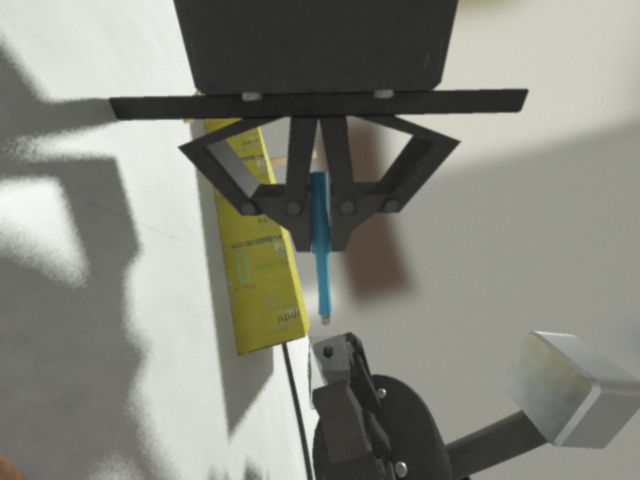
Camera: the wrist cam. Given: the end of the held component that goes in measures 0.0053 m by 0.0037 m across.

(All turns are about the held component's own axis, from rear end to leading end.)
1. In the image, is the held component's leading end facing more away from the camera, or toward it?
away

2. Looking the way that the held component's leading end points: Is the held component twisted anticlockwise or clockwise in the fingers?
clockwise
